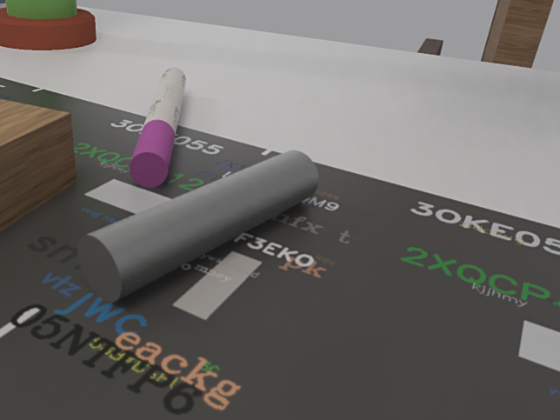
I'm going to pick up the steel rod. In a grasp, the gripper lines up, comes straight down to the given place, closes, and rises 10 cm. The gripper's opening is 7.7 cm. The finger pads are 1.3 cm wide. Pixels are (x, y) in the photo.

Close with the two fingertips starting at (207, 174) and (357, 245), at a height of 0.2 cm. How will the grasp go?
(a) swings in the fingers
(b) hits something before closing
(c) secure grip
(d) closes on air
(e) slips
c
